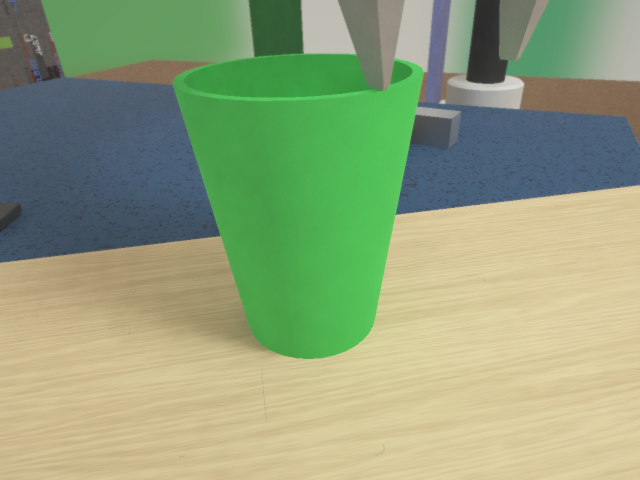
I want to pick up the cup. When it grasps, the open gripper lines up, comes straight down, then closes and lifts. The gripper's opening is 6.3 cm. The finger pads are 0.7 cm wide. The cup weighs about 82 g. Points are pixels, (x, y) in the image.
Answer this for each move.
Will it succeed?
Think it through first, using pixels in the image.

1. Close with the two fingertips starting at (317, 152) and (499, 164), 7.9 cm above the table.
Way in: clear.
The fingers overlap it by 2.8 cm from their tips.
Width at the pads: 0.7 cm
Once gripped, the pads press on it about 5° from head-on.
Weight: about 82 g
Center of mass: (306, 215), 3.9 cm horizontally from the middle of where it's gripped
The pads can hold that.
Answer: Yes
